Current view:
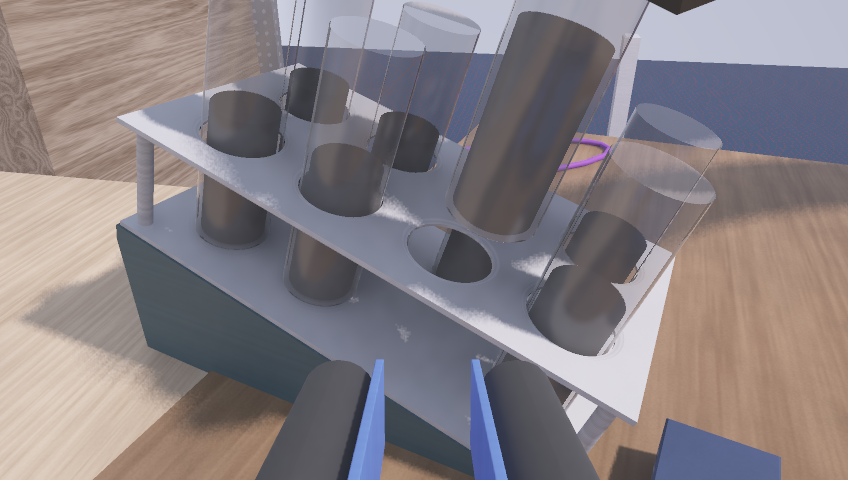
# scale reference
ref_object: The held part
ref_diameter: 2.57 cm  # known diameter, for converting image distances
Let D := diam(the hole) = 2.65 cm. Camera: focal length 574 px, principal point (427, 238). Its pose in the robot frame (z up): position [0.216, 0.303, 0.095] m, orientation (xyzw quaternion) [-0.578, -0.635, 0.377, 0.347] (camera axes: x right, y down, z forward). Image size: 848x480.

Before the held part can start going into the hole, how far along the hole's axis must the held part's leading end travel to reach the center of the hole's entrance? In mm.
19.9 mm
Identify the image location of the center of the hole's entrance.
(451, 249)
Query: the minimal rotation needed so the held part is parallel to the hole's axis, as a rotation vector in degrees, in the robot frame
[-1, -2, 1]
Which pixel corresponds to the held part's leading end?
(490, 213)
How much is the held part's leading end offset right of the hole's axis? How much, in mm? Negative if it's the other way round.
6.2
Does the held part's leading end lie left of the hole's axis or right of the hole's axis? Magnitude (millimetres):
right, 6.2 mm
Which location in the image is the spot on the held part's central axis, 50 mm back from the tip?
(568, 28)
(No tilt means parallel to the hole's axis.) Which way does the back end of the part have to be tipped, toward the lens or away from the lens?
Away from the lens
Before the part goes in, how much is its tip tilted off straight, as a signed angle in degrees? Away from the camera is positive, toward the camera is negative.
+2°
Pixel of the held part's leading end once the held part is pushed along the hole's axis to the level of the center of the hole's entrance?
(466, 269)
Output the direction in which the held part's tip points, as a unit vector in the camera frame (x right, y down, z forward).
[-0.26, 0.76, 0.60]
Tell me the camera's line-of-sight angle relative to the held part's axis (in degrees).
58°
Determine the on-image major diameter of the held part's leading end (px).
88 px
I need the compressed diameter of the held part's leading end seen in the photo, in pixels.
47 px
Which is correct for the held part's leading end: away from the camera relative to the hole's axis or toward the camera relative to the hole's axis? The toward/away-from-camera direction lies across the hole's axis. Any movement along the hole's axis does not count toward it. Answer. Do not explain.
toward
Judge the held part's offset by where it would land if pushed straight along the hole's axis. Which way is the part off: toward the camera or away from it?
Toward the camera, 6.1 mm.
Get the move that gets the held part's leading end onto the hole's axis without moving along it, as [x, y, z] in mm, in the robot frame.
[-6.9, -4.7, 2.2]
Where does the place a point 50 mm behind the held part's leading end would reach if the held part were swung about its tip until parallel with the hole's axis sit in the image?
(570, 27)
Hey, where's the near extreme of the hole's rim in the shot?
(439, 274)
